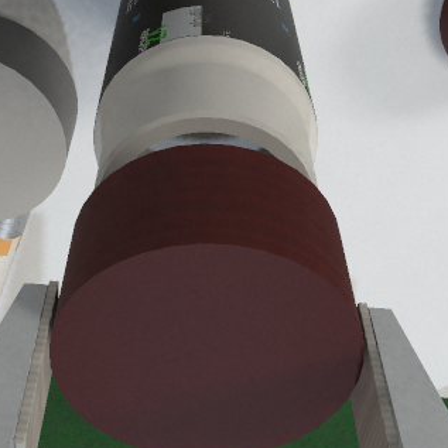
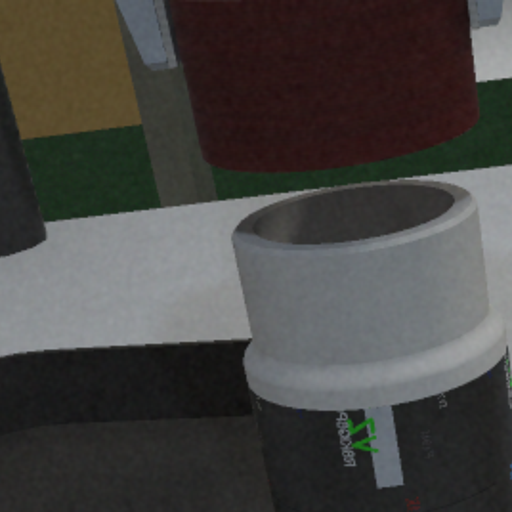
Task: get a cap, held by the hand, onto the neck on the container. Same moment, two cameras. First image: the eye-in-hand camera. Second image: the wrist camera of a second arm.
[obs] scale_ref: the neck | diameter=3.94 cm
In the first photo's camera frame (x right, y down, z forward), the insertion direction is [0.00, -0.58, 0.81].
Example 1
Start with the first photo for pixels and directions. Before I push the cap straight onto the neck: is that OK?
Yes. It's lined up and straight, so guide it straight on.
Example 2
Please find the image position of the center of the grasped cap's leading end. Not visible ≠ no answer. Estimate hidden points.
[206, 255]
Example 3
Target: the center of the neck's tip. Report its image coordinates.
[206, 211]
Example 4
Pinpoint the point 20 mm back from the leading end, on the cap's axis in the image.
[206, 348]
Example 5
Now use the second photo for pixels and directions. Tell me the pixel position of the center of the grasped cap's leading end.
[341, 134]
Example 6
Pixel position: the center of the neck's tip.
[353, 212]
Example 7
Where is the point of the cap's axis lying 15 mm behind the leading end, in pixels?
[324, 29]
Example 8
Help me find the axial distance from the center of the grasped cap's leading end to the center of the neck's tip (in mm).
12 mm
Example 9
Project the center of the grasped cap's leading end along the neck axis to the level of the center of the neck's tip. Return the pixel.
[353, 212]
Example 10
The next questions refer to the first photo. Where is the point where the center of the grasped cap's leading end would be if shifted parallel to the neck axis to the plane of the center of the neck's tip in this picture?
[206, 210]
